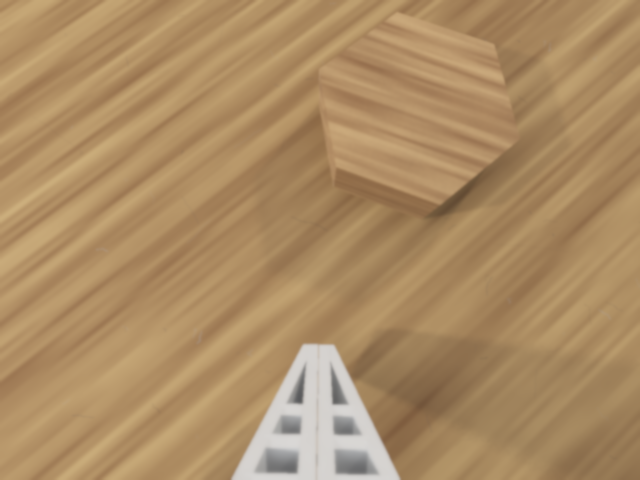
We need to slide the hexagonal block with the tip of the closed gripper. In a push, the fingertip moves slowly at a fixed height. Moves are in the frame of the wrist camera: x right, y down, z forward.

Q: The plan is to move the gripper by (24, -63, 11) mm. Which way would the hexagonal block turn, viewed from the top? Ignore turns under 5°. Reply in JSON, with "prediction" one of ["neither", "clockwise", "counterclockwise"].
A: {"prediction": "neither"}

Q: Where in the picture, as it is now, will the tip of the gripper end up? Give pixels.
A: (395, 154)
